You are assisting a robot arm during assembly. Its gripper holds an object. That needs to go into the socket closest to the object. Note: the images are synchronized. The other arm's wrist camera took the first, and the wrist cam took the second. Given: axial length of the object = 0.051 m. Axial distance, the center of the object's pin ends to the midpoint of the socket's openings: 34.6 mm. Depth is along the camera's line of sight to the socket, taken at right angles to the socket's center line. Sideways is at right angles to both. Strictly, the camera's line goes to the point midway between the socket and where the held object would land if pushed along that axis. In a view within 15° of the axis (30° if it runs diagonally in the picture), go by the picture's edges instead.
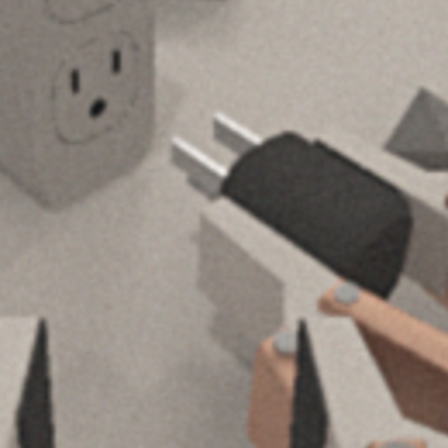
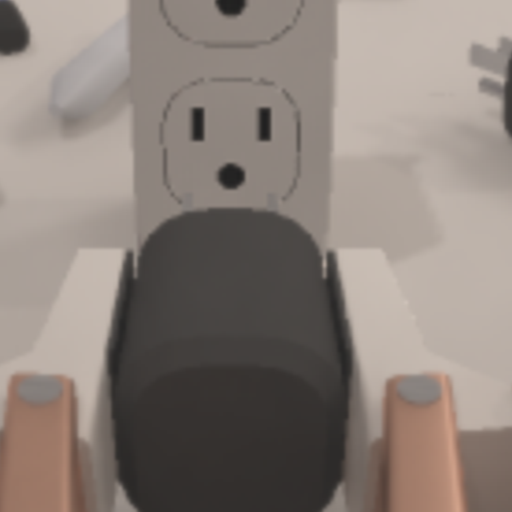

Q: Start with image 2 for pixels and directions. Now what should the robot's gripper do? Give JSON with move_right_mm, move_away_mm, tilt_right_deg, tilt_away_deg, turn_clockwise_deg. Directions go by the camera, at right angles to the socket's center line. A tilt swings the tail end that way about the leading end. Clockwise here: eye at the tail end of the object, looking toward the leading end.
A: {"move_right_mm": 0.2, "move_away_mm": 0.1, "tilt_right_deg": 0, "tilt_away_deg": 0, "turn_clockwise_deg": 0}
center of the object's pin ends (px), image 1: x=193, y=155
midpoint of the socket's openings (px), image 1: x=96, y=88
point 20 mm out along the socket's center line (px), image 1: x=150, y=125
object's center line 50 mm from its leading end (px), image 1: x=371, y=274
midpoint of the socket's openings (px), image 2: x=231, y=148
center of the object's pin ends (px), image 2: x=230, y=237
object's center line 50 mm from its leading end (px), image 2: x=230, y=453
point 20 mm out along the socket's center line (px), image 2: x=231, y=196
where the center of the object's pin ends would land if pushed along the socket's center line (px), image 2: x=230, y=148
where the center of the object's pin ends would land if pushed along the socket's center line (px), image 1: x=96, y=88

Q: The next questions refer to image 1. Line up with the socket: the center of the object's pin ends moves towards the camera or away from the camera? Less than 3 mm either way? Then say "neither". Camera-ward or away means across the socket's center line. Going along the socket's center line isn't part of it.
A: neither
